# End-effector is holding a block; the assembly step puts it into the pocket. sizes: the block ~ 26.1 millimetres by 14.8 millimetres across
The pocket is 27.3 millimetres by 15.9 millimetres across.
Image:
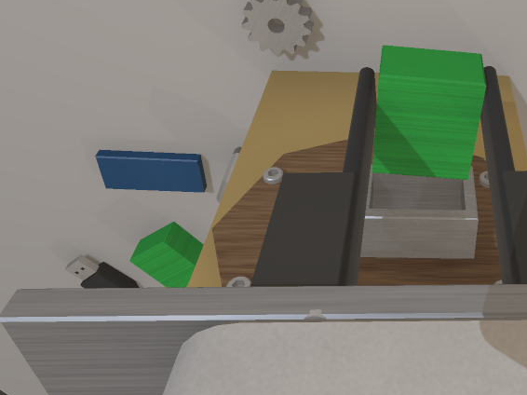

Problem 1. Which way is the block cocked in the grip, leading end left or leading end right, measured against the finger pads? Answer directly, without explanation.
Left

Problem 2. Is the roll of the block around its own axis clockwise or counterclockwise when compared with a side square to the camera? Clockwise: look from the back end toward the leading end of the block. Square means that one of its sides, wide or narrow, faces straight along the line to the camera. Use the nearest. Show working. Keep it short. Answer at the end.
Across its leading end, its midline runs from [375, 156] to [464, 162]
Square to the camera, that would run from [376, 153] to [464, 165]
So it's rolled about 4° counterclockwise
Final answer: Counterclockwise

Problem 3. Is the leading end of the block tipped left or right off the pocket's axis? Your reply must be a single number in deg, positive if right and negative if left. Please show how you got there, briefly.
Leading end at [420, 159]
30 mm back along its center line: [431, 70]
If it were straight, that would be at [423, 68]
The difference has a component of 8.7 px right
At about 3.95 px/mm, that's 8.7 / 3.95 = 2.2 mm
Its back end leans asin(2.2 / 30) = 4° that way, so its leading end points left
Final answer: -4
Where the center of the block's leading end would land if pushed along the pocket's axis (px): [419, 189]
